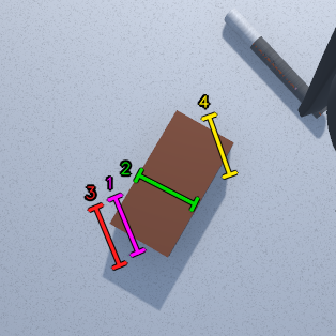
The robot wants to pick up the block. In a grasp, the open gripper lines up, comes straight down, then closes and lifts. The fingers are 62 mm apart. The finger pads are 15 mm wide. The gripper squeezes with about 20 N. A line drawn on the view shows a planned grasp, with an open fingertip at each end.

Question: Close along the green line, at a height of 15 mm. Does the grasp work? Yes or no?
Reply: No
